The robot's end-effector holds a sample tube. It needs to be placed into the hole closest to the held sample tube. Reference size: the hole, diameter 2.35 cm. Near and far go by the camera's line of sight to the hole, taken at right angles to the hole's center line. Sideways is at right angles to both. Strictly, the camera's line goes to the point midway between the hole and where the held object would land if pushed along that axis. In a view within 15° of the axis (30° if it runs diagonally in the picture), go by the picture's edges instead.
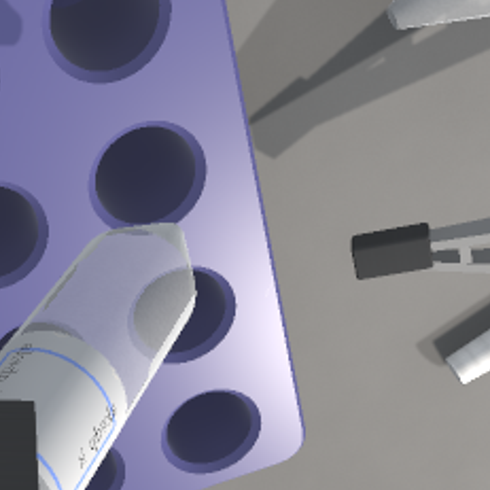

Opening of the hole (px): (147, 179)
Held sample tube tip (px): (169, 235)
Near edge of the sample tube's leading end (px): (164, 222)
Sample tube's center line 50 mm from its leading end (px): (75, 369)
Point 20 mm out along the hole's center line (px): (170, 216)
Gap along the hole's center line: 42.5 mm
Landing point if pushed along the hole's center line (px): (119, 153)

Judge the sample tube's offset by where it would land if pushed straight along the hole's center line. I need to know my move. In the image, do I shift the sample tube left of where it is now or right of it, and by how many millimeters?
Right of it, 2.1 mm

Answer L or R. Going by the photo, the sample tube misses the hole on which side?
L

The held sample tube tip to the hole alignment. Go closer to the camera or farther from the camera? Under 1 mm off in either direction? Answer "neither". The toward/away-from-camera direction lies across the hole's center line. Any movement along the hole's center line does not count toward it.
Farther
